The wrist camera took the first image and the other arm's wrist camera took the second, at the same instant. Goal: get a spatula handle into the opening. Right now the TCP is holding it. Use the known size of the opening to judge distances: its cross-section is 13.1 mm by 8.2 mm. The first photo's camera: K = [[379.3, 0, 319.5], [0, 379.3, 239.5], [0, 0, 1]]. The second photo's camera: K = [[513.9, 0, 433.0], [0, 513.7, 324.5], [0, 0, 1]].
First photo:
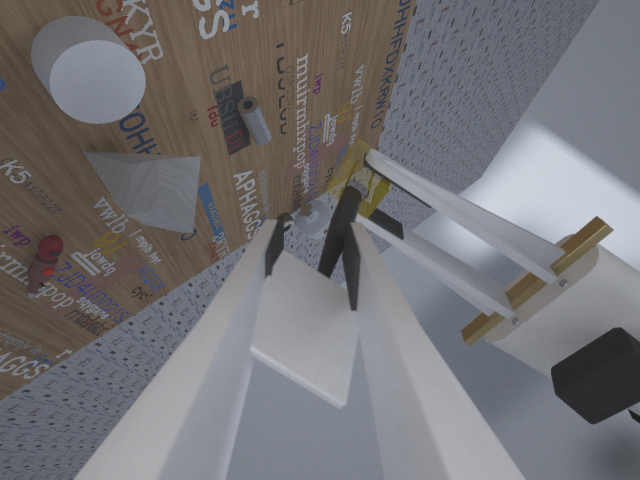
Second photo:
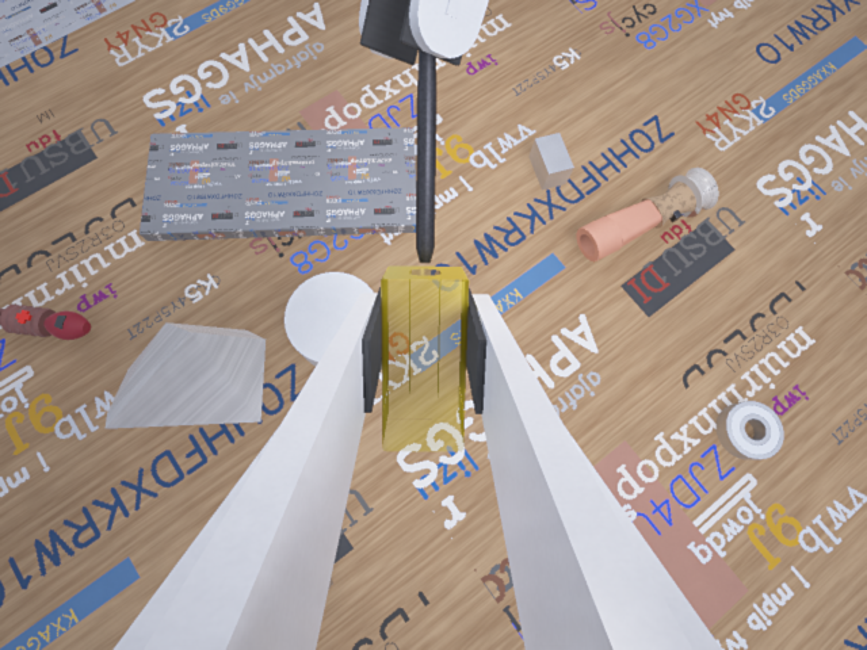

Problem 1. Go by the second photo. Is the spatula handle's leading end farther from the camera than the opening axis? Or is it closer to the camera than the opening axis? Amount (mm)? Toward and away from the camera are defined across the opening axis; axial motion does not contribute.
1.3 mm farther
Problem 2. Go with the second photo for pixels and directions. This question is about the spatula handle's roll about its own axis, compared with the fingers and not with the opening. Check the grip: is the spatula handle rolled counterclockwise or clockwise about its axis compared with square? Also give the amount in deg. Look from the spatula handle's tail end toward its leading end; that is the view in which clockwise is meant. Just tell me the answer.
29.3° clockwise
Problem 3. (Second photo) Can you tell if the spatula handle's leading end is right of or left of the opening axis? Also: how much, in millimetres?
0.1 mm left
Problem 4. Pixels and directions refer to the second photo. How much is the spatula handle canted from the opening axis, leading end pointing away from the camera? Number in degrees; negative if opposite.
-0.2
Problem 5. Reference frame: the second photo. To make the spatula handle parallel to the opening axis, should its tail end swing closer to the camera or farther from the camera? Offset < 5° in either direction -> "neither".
neither
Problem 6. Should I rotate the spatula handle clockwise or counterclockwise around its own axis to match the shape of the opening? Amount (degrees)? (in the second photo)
0.0°
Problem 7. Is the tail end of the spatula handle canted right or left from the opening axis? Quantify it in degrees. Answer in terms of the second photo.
0.0°
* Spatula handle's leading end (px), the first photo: (354, 190)
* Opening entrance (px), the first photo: (356, 190)
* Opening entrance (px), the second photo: (425, 272)
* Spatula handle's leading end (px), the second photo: (425, 262)
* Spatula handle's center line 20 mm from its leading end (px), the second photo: (425, 184)
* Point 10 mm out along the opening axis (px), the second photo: (425, 234)
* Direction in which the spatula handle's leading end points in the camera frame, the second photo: [-0.02, 0.97, 0.23]
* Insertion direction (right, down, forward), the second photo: [-0.02, 0.97, 0.23]
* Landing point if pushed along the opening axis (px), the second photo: (424, 271)
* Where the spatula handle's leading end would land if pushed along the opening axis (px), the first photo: (354, 188)
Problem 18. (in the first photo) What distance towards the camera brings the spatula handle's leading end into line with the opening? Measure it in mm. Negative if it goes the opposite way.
-0.3
